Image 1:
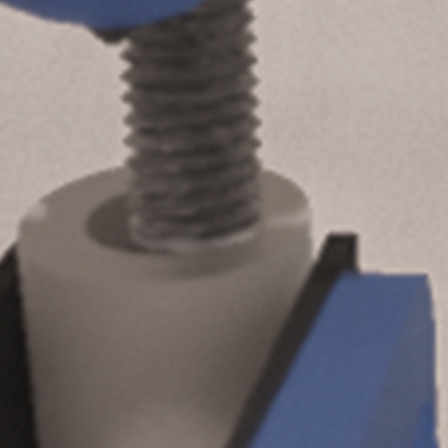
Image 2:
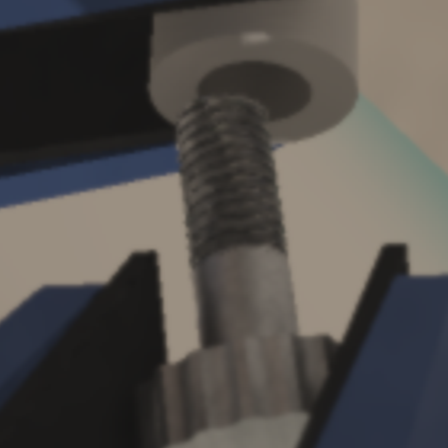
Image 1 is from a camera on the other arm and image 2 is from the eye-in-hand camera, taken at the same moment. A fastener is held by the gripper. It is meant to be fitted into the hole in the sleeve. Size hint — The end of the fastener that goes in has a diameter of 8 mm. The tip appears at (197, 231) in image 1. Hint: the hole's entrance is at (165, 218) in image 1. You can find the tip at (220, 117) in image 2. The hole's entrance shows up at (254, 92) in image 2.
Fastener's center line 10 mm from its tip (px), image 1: (189, 66)
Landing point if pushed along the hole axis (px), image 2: (221, 110)
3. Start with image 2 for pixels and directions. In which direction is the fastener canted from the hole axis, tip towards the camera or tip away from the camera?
Away
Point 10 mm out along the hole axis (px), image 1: (153, 64)
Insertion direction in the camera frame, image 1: [0.00, 0.94, 0.35]
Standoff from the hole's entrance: 1 mm
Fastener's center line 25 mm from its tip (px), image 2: (255, 383)
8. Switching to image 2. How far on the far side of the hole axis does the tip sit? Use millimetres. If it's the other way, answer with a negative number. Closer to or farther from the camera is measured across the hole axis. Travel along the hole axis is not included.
3
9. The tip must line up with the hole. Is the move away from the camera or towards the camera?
Towards
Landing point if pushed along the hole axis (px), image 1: (198, 241)
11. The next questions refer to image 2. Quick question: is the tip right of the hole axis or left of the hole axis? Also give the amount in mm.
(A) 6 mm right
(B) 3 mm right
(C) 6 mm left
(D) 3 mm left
D
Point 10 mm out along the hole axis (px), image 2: (251, 195)
